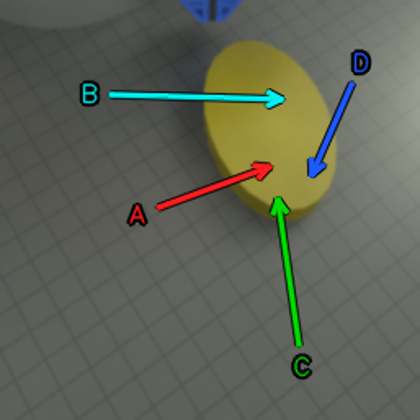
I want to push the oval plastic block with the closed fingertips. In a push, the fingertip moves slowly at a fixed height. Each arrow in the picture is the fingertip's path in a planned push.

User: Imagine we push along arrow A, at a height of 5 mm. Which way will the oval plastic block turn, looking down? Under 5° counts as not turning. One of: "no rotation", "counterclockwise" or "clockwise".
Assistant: counterclockwise
